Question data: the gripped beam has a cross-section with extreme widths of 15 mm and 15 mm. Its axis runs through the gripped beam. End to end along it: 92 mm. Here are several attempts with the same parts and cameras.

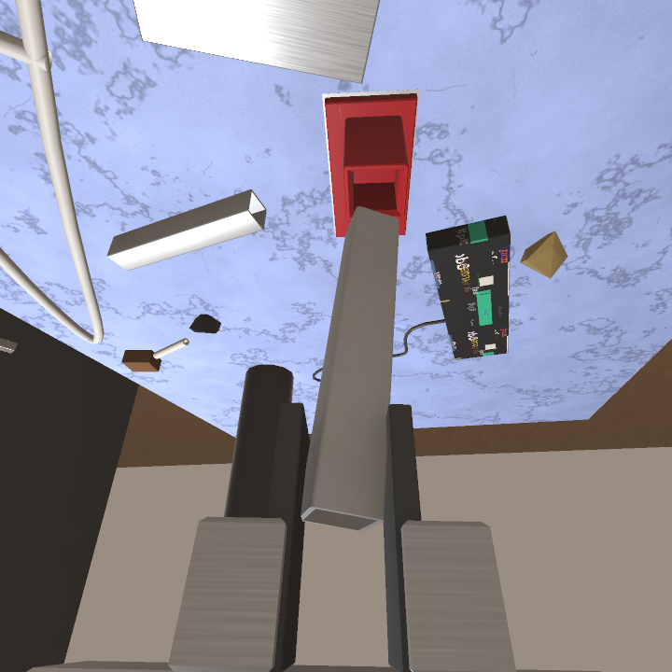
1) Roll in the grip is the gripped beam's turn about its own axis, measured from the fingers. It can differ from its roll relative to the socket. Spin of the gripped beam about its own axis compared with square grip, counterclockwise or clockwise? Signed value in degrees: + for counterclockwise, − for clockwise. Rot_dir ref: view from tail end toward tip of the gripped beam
-16

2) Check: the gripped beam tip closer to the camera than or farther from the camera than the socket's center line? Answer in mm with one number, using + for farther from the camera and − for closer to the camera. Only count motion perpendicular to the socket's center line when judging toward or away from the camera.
-0.5

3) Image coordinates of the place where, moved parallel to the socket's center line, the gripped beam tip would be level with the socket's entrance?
(370, 193)

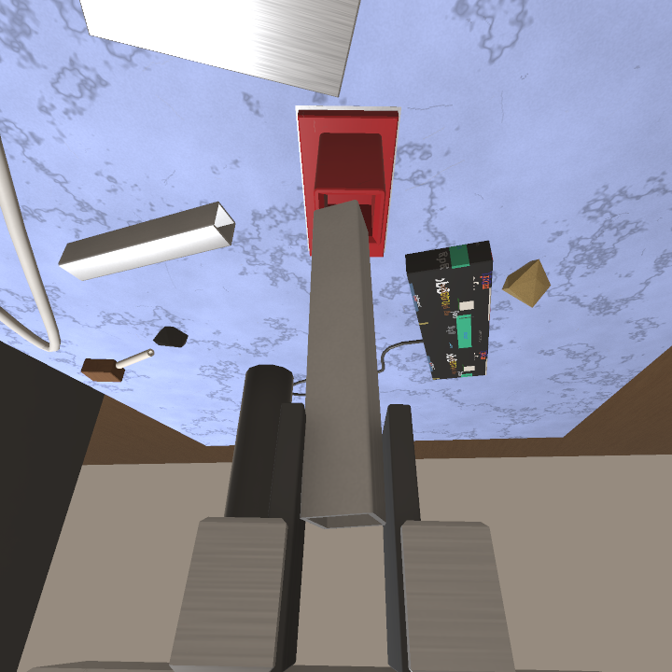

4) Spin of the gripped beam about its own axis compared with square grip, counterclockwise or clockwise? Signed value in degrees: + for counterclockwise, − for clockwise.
17

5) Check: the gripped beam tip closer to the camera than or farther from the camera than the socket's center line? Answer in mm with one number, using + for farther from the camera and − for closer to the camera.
0.1

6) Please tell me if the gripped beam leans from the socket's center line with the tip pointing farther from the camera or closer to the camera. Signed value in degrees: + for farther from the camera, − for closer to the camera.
-2

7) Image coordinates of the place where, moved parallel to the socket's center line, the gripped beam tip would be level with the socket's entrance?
(341, 219)

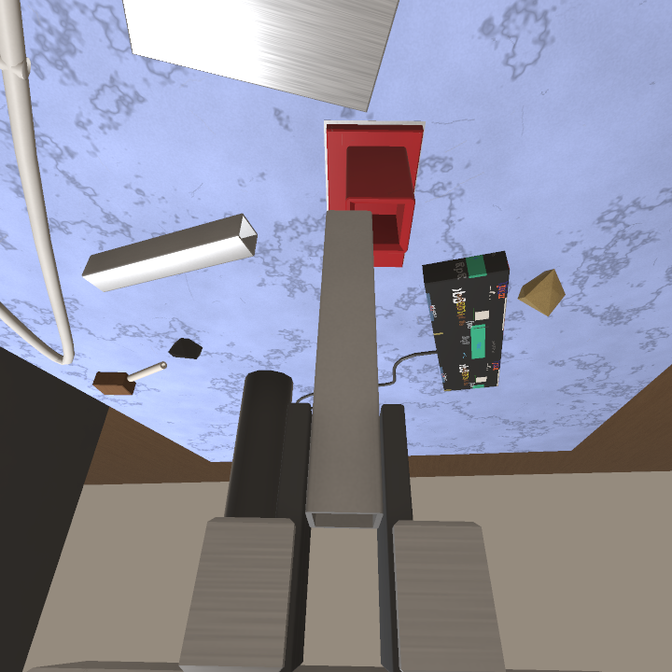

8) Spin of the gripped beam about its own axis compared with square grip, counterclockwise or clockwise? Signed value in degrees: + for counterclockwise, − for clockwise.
0

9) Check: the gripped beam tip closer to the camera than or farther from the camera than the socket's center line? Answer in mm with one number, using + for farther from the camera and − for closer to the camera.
-2.1

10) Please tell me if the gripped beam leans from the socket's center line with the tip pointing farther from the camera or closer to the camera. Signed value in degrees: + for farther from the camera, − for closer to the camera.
-3

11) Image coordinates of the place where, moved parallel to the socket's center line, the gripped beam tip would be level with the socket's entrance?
(348, 223)

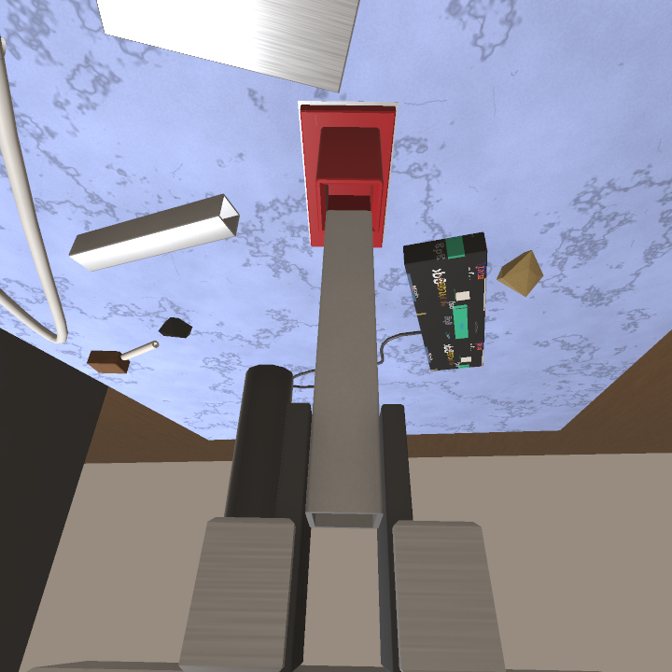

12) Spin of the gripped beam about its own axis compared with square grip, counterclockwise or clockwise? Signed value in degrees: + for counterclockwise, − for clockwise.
0

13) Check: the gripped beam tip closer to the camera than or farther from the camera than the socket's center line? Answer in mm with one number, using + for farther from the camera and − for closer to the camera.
0.0

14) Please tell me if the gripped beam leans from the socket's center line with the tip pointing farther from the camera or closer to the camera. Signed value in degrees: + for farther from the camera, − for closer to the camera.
0

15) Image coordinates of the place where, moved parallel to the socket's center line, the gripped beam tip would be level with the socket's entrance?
(349, 208)

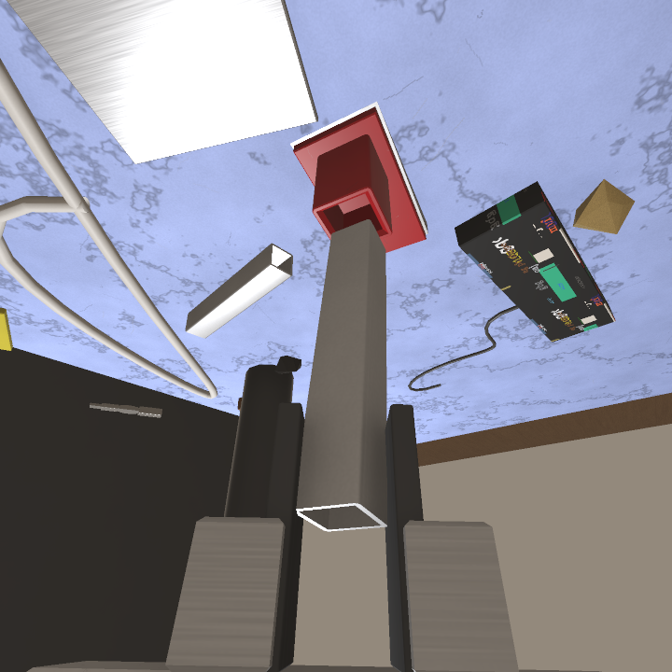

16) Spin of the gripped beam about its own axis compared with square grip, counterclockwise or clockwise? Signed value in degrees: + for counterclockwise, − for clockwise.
27

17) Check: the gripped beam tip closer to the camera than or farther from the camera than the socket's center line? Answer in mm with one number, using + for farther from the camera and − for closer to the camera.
0.5

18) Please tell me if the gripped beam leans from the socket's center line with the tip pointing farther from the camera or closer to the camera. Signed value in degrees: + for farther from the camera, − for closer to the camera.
5

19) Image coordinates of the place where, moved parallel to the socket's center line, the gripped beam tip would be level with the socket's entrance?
(358, 223)

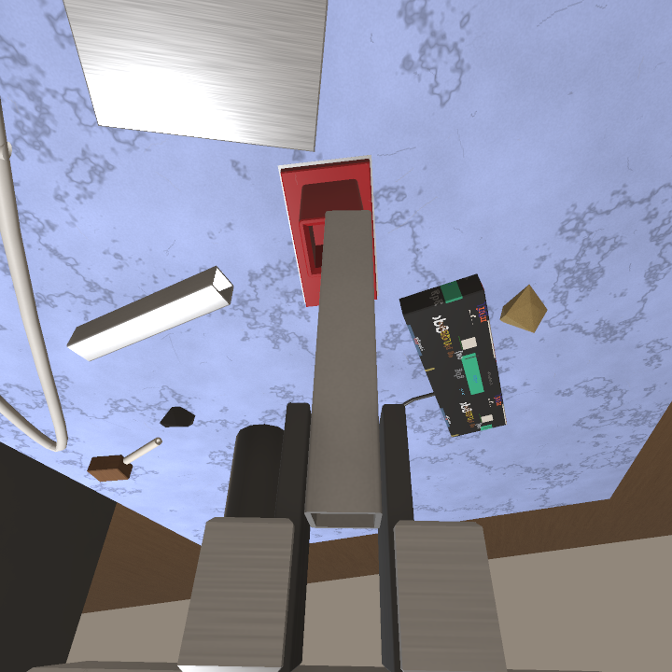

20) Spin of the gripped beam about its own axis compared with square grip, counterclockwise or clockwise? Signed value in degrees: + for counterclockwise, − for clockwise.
2

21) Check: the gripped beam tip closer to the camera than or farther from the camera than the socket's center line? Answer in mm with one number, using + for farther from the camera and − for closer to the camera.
-7.5

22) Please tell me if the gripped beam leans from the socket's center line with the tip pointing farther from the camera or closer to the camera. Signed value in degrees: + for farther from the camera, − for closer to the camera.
-14

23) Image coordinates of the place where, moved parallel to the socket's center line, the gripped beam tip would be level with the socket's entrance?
(348, 226)

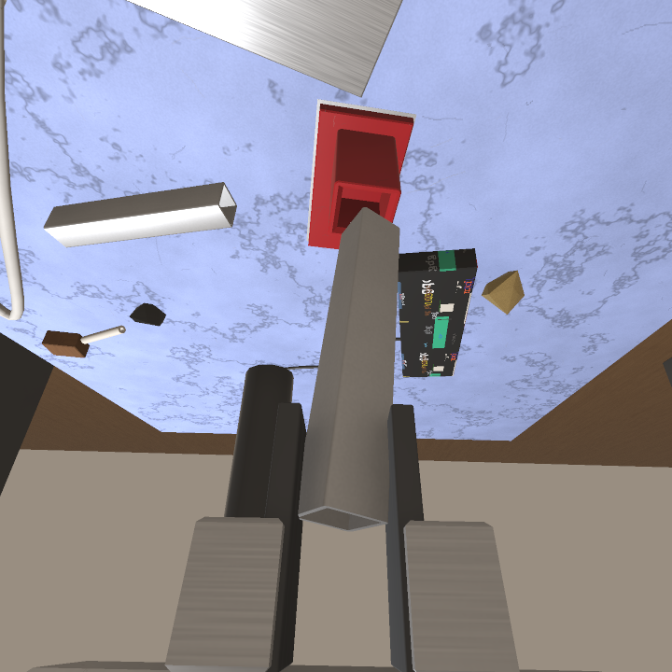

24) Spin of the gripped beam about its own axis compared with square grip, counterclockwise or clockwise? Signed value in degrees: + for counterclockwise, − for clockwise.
-32

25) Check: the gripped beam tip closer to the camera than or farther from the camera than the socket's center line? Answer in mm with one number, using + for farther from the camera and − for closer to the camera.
-0.1

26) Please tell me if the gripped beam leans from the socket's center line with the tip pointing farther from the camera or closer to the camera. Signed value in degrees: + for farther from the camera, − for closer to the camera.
1

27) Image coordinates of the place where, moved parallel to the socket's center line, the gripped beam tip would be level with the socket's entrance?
(369, 213)

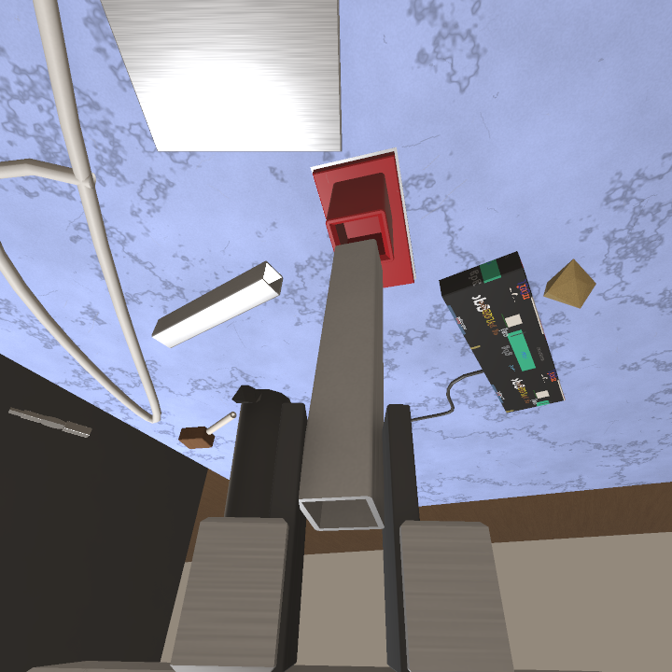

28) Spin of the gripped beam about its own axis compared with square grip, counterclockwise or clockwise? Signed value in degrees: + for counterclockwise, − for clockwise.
14

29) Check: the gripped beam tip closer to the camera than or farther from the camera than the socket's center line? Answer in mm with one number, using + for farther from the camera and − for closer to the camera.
-0.2

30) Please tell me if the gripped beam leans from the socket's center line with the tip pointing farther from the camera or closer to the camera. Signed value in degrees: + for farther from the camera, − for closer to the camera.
0

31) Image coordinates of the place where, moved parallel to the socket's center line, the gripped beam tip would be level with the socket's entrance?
(360, 241)
